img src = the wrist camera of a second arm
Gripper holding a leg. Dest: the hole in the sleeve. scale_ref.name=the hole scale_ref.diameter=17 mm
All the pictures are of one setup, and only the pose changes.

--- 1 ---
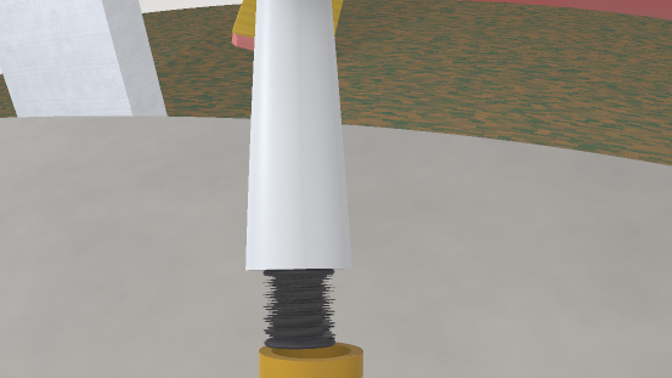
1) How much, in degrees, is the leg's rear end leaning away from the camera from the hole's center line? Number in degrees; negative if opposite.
+5
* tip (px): (299, 345)
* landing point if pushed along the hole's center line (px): (299, 348)

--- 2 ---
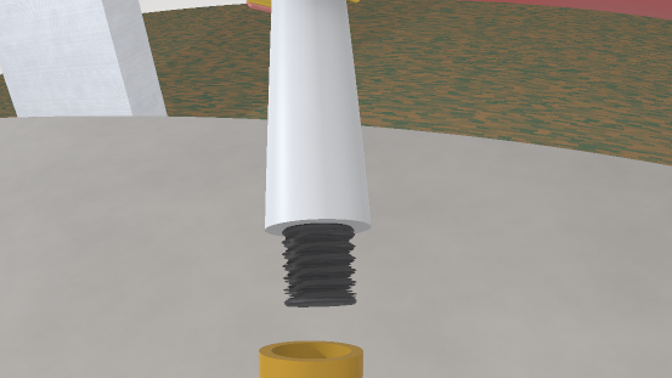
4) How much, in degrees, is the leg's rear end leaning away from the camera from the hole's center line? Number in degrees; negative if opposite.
+11
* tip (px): (320, 305)
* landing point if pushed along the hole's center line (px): (320, 349)

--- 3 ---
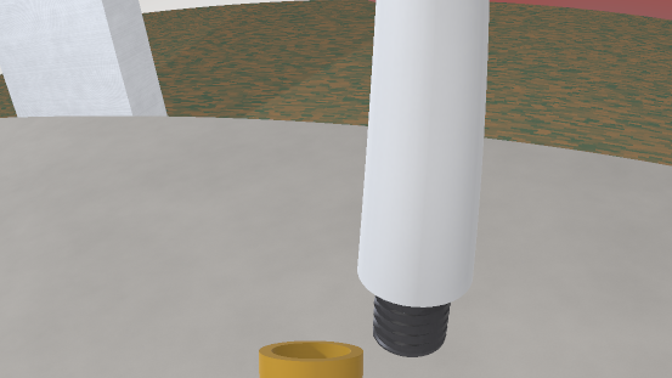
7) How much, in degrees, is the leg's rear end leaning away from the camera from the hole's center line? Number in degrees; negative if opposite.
-31
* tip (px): (409, 333)
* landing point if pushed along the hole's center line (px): (408, 352)

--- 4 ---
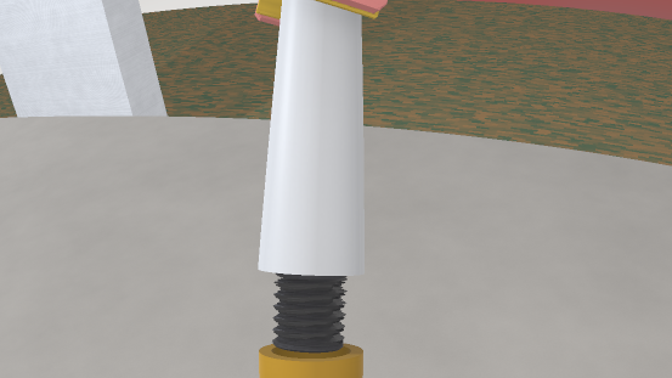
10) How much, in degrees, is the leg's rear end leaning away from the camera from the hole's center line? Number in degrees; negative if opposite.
0
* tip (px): (308, 345)
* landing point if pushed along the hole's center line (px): (308, 347)

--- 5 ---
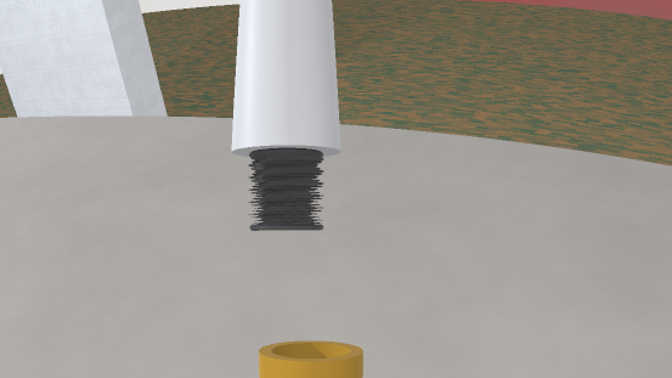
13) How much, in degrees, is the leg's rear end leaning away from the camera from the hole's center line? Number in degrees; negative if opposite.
+1
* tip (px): (286, 230)
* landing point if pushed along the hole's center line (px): (286, 350)

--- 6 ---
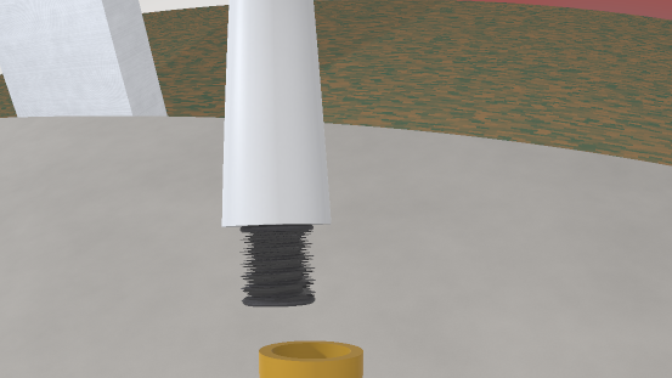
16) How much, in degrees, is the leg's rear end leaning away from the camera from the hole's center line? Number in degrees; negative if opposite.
+1
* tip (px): (278, 303)
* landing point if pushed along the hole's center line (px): (279, 350)

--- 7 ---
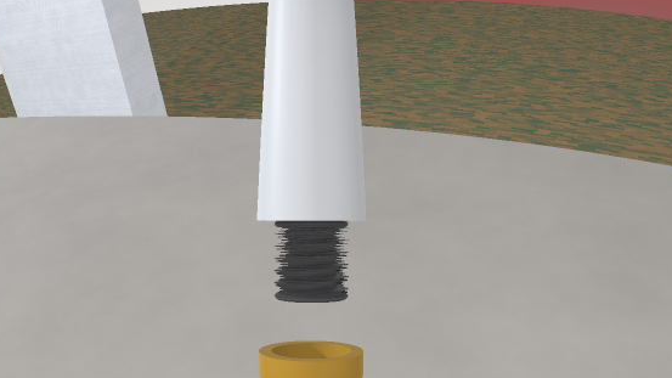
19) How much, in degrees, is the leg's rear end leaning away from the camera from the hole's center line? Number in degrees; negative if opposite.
0
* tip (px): (311, 298)
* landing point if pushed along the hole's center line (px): (311, 350)

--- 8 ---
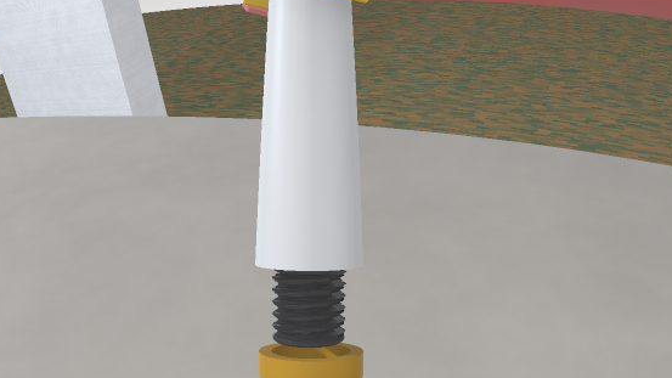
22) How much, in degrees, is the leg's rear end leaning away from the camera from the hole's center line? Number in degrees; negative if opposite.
-3
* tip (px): (308, 339)
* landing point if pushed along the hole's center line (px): (308, 348)
